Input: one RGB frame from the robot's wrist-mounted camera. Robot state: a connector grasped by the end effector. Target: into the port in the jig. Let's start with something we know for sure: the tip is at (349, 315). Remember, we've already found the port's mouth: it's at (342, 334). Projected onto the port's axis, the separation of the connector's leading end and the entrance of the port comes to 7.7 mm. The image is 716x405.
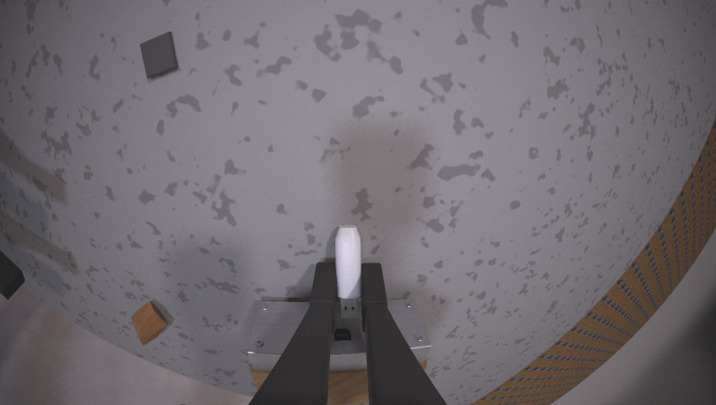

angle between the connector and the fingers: 106°
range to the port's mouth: 15.4 cm
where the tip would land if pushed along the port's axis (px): (348, 324)
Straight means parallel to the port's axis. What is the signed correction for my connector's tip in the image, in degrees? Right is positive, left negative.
-6°
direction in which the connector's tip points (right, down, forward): [0.01, 1.00, 0.09]
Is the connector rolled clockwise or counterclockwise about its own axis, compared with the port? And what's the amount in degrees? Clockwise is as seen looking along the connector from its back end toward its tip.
6° clockwise
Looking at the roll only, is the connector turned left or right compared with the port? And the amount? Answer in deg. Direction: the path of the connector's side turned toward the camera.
6° left
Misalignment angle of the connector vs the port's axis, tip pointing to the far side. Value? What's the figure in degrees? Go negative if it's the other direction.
-23
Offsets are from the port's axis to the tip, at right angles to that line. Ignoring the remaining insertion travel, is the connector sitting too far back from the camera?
Yes.
